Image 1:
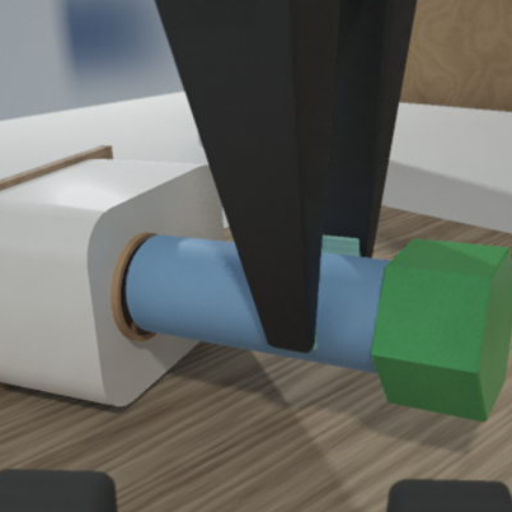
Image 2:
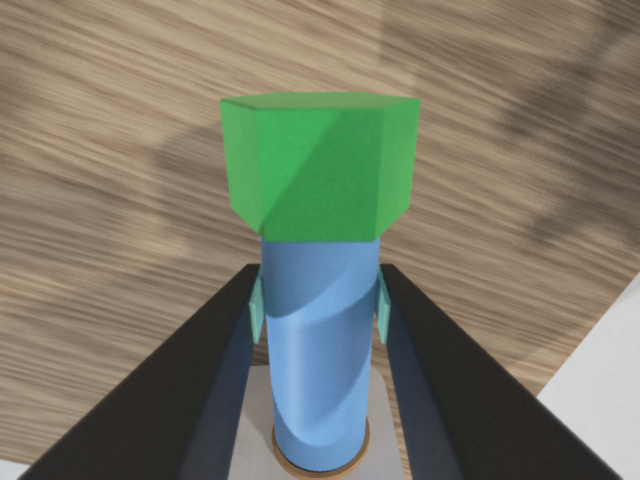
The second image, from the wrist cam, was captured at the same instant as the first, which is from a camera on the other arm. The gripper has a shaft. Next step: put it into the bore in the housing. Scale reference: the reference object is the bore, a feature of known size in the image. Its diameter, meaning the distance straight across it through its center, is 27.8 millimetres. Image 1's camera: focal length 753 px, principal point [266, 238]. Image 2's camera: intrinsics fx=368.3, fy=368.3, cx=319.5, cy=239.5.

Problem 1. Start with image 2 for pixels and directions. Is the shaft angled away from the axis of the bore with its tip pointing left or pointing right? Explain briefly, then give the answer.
Tip at [319, 431]
50 mm back along its center line: [319, 296]
If it were straight, that would be at [305, 295]
The difference has a component of 14.2 px right
At about 3.97 px/mm, that's 14.2 / 3.97 = 3.6 mm
Its rear end leans asin(3.6 / 50) = 4° that way, so its tip points left
Answer: Left
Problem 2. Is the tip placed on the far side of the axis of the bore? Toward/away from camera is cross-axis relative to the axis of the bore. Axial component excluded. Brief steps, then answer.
Image 2: tip at [319, 431], bore at [320, 428]
Image 1: tip at [151, 282], bore at [148, 287]
Let g be the gap along the axis, d the offset away from image 2's camera, and s the offset to the right in image 2
s ≈ -0.2 mm
In image 2 it looks -0.6 mm out along the axis: 0.62 g + 0.79 d = -0.6
In image 1 it looks -1.5 mm across the axis (down is positive): 0.86 d + 0.51 s = -1.5
Solving: g = 1.1 mm, d = -1.6 mm
Answer: No
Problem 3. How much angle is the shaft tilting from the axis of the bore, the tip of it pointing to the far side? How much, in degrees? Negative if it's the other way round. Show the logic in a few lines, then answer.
If it were straight, the shaft would be seen about 38° from end-on
It's seen about 37° from end-on
Its rear end leans 38 - 37 = 1° to the near side, so its tip points to the far side
Answer: 1
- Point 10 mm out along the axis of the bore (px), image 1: [179, 291]
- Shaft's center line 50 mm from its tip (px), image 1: [311, 305]
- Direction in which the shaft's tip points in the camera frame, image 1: [-0.88, -0.09, 0.47]
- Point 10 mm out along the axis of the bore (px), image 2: [318, 406]
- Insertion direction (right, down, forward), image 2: [0.07, 0.90, 0.42]
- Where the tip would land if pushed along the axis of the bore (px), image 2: [320, 433]
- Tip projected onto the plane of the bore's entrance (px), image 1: [148, 281]
